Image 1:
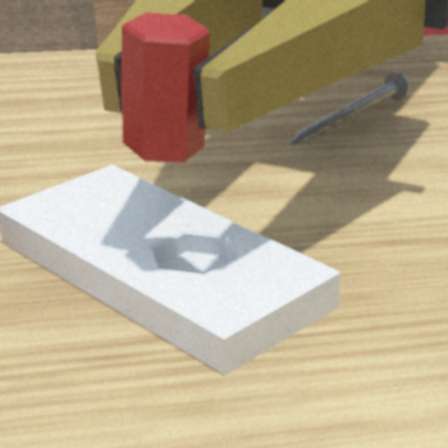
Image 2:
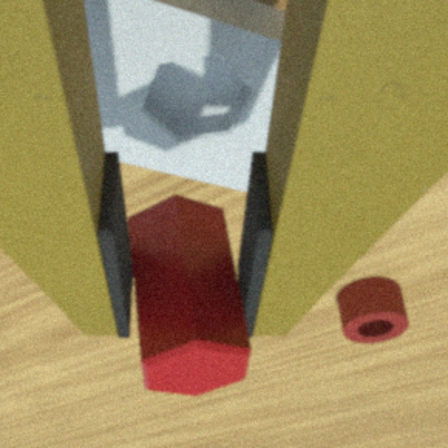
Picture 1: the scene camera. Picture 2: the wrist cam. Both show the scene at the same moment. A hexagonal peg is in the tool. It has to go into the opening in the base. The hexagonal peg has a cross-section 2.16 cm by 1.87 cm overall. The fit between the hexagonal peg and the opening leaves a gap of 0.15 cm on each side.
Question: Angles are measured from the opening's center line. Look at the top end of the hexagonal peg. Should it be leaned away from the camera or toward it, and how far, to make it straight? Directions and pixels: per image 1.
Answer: Away from the camera, 3 degrees
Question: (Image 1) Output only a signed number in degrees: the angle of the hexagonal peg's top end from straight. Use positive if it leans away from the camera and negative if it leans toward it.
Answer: -3
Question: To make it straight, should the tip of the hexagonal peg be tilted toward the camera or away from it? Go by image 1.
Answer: The tip should be tilted 3° toward the camera.
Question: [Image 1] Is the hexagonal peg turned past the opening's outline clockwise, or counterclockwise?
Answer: counterclockwise
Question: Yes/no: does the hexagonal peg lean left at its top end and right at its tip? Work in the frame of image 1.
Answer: no
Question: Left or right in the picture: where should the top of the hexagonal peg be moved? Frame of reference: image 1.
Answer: Left
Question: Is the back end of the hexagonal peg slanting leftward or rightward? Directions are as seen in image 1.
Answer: It slants rightward.
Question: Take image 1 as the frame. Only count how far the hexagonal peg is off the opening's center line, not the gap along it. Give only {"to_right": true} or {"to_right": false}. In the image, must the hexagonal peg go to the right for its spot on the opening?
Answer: {"to_right": true}
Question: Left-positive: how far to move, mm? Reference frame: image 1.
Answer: -6 mm
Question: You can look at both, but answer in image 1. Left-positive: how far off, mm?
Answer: 6 mm
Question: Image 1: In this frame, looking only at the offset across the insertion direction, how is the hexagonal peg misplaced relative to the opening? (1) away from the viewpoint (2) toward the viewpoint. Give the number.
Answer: 2
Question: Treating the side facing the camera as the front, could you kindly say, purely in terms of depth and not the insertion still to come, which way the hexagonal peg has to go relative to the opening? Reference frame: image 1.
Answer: Toward the back
